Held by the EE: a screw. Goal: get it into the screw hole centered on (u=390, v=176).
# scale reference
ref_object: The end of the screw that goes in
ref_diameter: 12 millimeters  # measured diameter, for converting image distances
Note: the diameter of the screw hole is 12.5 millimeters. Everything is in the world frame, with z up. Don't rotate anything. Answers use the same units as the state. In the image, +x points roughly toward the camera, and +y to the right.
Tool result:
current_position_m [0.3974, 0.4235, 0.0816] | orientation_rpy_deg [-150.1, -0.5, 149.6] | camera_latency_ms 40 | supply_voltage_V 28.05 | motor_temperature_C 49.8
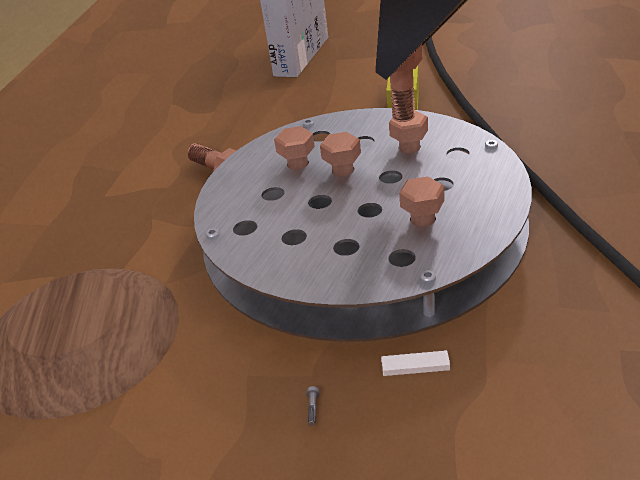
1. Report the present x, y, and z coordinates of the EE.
[0.3974, 0.4235, 0.0816]

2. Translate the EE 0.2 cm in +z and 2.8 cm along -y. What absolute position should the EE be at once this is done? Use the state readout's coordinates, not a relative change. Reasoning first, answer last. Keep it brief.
Now at [0.3974, 0.4235, 0.0816]
Move by [0.0000, -0.0280, 0.0020]
x: 0.3974 + 0.0000 = 0.3974
y: 0.4235 - 0.0280 = 0.3955
z: 0.0816 + 0.0020 = 0.0836
So: [0.3974, 0.3955, 0.0836]

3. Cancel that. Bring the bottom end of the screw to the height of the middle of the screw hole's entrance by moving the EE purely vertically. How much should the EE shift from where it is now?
[0.0000, 0.0000, -0.0279]

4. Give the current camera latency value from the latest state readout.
40 ms
